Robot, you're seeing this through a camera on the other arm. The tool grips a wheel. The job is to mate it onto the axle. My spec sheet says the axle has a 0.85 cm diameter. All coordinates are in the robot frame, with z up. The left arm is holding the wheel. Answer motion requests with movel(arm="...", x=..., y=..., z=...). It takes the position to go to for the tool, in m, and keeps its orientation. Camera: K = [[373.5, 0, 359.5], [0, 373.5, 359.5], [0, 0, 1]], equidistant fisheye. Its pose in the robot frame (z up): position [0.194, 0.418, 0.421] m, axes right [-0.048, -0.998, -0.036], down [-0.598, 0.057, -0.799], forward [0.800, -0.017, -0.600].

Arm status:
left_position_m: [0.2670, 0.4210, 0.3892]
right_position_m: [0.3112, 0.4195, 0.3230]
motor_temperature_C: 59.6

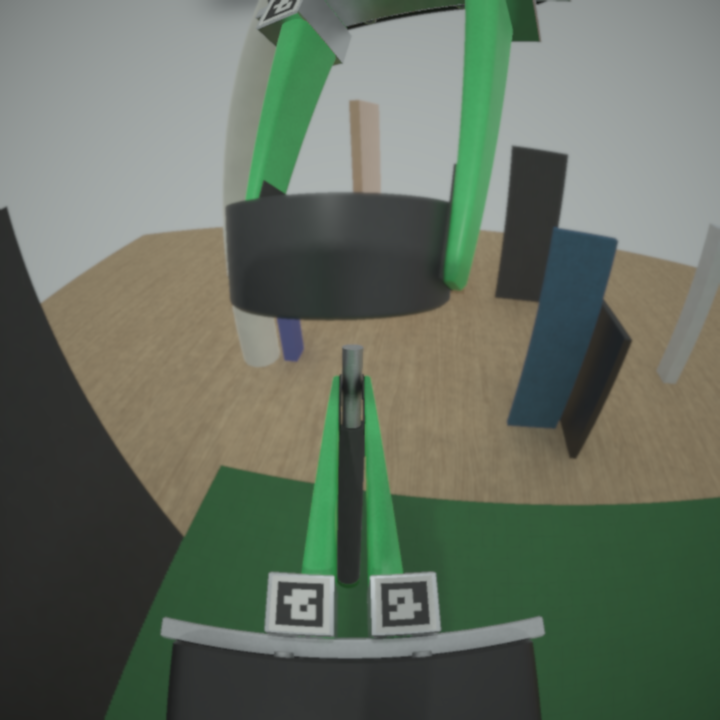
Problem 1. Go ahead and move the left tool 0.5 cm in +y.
movel(arm="left", x=0.2670, y=0.4260, z=0.3892)
